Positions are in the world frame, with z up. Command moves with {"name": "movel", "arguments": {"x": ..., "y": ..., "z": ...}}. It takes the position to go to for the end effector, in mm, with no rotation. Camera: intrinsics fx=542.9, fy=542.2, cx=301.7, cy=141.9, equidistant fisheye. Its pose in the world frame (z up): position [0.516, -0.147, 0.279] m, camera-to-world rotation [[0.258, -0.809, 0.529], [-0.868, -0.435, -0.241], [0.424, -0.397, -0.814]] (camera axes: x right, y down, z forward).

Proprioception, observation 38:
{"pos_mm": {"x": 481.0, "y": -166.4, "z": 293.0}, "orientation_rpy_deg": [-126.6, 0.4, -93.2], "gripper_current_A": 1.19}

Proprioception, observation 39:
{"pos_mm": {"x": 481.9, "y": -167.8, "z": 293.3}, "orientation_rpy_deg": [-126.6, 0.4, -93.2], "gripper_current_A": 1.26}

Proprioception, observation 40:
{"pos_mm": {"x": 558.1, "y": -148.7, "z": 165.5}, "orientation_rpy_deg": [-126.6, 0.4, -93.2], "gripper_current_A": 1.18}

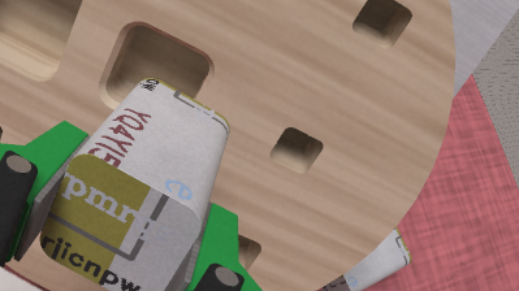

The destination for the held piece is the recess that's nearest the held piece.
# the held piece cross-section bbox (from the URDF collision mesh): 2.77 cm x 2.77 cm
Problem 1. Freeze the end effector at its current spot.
{"name": "movel", "arguments": {"x": 558.1, "y": -148.7, "z": 165.5}}
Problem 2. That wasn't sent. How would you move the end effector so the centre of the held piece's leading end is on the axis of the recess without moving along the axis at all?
{"name": "movel", "arguments": {"x": 557.9, "y": -137.3, "z": 165.2}}
